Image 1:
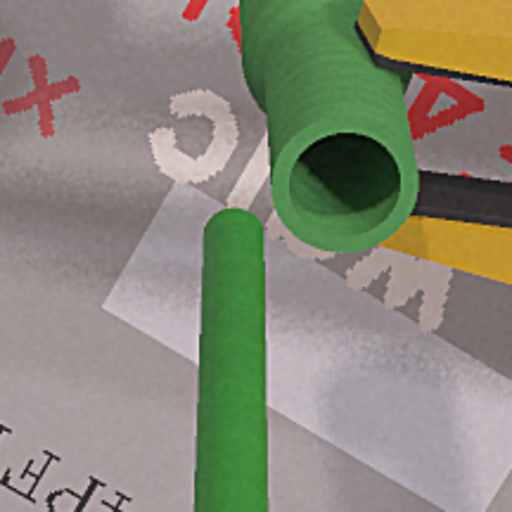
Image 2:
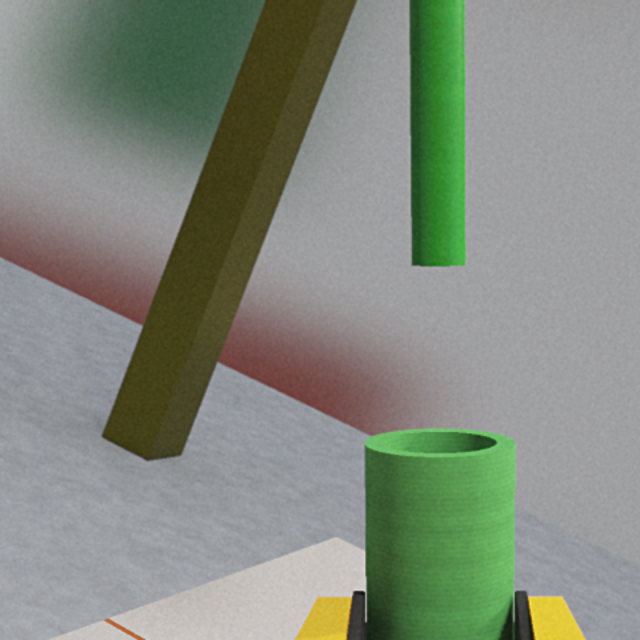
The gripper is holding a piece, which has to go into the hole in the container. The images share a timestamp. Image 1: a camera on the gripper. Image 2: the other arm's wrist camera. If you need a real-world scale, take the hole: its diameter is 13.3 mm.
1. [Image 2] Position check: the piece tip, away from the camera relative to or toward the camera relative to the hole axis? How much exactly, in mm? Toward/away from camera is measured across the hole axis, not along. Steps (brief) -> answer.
Image 2: leading end at [438, 265], hole at [439, 442]
Image 1: leading end at [233, 236], hole at [344, 185]
Let g be the gap along the axis, d the offset away from image 2's camera, and s the offset to the right in image 2
s ≈ -0.2 mm
In image 2 it looks 22.1 mm out along the axis: 0.98 g + 0.19 d = 22.1
In image 1 it looks -12.9 mm across the axis (right is positive): -0.93 d + 0.37 s = -12.9
Solving: g = 19.9 mm, d = 13.8 mm
Answer: 13.8 mm away

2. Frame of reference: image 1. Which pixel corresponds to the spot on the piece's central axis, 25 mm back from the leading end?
[232, 343]

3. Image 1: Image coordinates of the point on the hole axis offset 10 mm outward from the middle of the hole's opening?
[349, 221]

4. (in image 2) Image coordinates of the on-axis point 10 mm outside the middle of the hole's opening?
[439, 356]

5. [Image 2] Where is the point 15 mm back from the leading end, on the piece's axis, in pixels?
[437, 144]

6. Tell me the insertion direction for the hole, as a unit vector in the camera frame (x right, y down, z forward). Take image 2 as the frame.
[0.00, 0.99, 0.13]

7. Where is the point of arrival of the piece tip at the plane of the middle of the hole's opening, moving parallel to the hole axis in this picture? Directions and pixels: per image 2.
[438, 421]

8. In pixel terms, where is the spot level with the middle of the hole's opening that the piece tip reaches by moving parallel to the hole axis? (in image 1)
[231, 162]

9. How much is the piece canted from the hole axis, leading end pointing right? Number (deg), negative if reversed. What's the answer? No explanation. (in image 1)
+1
